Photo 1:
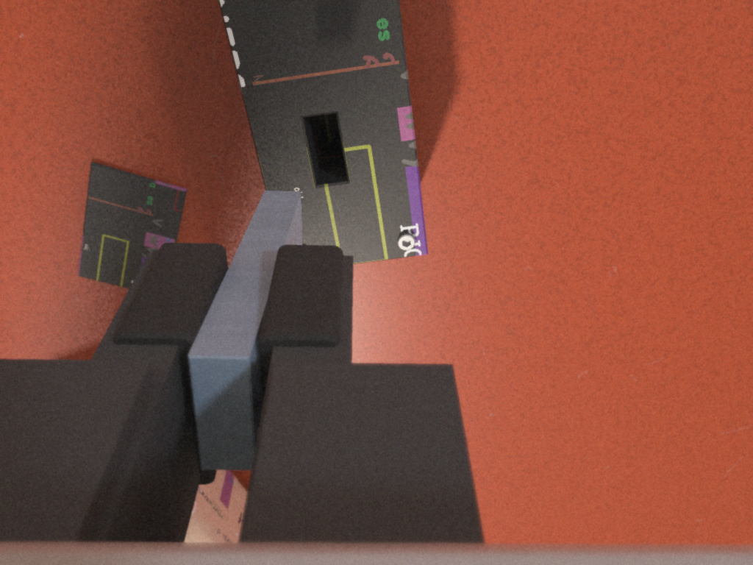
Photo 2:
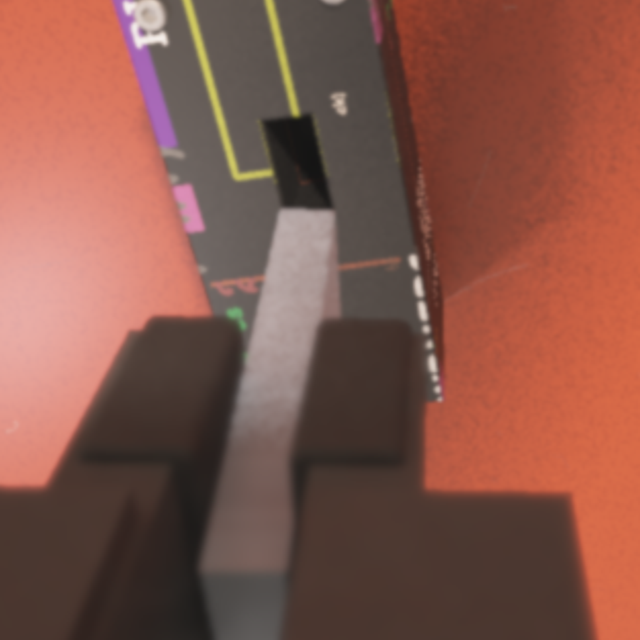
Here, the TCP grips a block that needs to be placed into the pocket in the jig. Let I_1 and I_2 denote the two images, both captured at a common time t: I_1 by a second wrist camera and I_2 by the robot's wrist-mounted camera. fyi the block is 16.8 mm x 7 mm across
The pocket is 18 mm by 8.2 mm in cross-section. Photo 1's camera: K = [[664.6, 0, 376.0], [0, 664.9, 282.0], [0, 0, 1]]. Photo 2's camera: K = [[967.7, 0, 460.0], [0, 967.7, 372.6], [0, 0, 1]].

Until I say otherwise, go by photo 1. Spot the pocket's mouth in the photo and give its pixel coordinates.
[326, 150]
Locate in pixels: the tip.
[284, 231]
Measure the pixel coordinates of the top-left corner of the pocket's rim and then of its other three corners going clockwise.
[302, 118], [336, 113], [348, 181], [316, 186]
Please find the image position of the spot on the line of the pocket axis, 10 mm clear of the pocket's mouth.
[324, 166]
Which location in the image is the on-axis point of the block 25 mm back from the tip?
[266, 287]
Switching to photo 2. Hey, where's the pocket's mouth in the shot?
[299, 170]
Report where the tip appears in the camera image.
[311, 264]
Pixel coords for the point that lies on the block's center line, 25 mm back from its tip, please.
[293, 383]
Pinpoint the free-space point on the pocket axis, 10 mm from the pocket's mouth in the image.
[291, 193]
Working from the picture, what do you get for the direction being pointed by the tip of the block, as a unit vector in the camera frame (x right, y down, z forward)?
[-0.03, -0.63, 0.78]
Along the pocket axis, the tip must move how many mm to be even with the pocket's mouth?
39.1 mm
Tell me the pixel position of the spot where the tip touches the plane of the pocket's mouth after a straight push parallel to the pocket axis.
[337, 161]
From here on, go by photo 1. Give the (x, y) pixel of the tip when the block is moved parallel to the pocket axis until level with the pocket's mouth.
[299, 156]
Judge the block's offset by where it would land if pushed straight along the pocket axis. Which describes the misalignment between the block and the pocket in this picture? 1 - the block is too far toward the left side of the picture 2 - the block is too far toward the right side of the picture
1
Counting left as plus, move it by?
-6.1 mm
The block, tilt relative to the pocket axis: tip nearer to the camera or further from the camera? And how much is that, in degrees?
6.0° further
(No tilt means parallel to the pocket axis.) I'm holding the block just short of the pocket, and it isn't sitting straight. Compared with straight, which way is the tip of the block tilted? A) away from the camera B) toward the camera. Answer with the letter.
A
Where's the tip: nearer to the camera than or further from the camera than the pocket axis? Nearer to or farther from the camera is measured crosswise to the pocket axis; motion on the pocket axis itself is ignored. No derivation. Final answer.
Further
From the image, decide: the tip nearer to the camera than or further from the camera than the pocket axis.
Further
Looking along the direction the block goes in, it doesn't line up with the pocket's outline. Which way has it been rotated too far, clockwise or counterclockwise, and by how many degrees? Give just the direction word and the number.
clockwise 9.7
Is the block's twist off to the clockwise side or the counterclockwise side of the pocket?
clockwise
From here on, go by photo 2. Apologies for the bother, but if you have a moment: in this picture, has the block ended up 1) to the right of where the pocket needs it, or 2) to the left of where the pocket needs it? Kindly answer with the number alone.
1
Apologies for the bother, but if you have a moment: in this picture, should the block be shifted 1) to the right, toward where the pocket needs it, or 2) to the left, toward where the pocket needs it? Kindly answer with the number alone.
2
